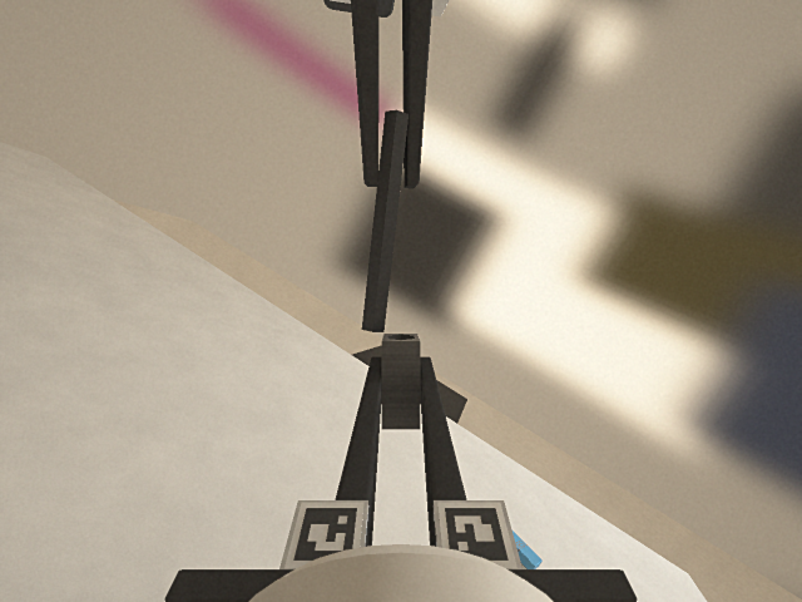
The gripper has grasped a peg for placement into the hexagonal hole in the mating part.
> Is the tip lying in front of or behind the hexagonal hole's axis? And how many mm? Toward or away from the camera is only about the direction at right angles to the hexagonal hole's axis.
Can't tell exactly from this view: probably between 1 mm behind and 12 mm behind. A closer look or another angle would help.
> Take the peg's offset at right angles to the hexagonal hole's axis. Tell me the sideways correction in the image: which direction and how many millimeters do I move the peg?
Right, 11 mm
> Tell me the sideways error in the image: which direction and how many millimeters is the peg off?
Left, 11 mm
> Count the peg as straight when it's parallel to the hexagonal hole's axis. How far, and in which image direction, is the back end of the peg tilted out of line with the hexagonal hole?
7° to the right
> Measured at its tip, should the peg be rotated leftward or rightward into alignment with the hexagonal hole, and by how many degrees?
Rightward, 7°
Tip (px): [373, 329]
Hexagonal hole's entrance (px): [400, 337]
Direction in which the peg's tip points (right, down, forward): [-0.12, 0.99, 0.09]
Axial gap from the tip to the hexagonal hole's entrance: 2 mm
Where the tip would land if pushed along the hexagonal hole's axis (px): [373, 334]
